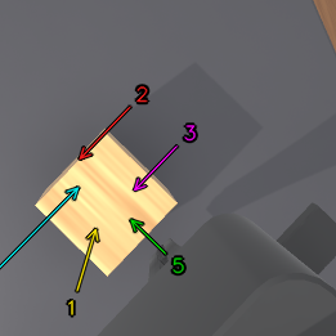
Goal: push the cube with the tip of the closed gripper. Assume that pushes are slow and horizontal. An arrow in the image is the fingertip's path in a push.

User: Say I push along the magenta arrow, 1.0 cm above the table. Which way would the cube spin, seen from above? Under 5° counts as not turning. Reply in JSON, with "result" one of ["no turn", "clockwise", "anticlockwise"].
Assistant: {"result": "clockwise"}
